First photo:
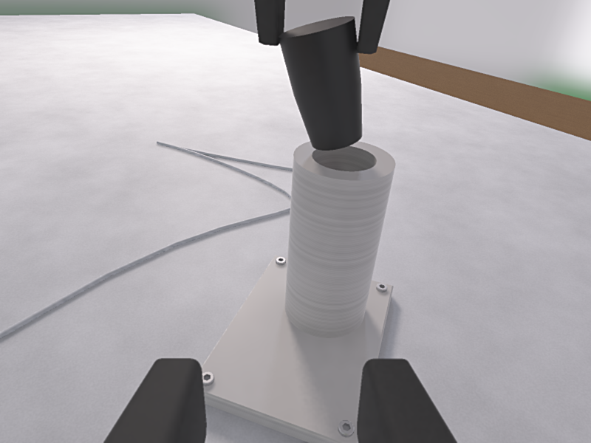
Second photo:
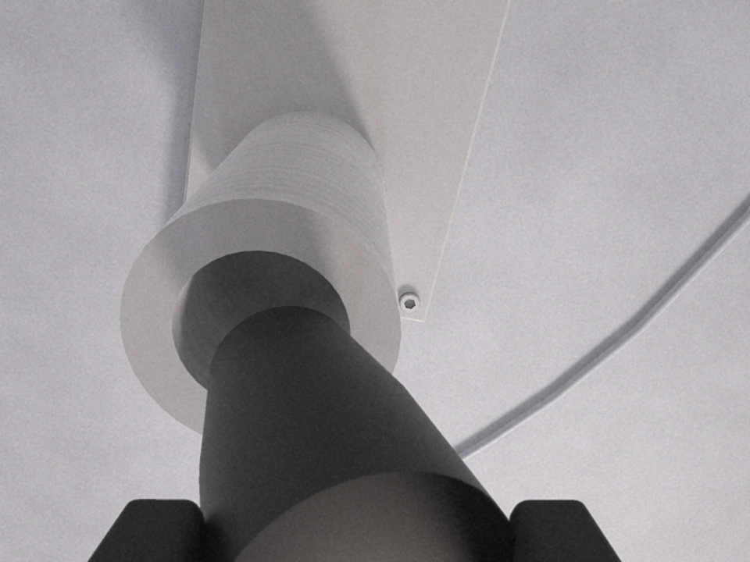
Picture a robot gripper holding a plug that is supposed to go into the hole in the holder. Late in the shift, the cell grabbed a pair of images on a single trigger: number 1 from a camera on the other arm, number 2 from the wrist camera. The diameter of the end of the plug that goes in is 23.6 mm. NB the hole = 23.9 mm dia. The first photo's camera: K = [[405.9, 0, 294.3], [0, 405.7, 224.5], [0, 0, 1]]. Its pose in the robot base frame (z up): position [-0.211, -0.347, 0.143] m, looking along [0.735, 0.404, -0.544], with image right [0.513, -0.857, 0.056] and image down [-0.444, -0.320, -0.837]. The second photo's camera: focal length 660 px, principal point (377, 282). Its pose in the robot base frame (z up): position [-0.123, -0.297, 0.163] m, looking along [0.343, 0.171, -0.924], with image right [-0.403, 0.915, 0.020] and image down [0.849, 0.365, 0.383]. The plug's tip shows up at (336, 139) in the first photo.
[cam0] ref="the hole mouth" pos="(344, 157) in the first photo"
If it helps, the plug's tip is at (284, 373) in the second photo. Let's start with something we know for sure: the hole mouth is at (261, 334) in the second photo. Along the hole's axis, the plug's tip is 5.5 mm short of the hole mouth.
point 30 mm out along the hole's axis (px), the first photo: (355, 72)
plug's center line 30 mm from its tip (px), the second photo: (344, 532)
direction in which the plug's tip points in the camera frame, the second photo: [-0.30, -0.35, 0.89]
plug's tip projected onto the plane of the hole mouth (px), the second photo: (288, 353)
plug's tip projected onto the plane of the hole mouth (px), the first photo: (335, 153)

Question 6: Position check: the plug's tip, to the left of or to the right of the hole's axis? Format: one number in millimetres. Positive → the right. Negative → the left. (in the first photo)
-3.5

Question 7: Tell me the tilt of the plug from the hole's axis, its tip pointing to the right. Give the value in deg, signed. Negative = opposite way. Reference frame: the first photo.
16

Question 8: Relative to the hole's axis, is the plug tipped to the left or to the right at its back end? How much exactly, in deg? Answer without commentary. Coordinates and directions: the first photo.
left, 16 deg

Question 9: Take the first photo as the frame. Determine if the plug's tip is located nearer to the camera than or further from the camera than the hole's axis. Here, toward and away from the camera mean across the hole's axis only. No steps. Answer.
further

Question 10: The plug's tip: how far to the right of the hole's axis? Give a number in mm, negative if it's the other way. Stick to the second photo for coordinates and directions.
4.2

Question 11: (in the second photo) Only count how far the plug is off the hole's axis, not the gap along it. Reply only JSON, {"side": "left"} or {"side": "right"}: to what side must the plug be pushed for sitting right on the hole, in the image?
{"side": "left"}

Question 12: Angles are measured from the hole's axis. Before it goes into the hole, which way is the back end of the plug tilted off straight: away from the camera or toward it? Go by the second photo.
The back end is tilted 6° toward the camera.

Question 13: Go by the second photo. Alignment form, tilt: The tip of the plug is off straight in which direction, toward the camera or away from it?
The tip is off straight by 6° away from the camera.
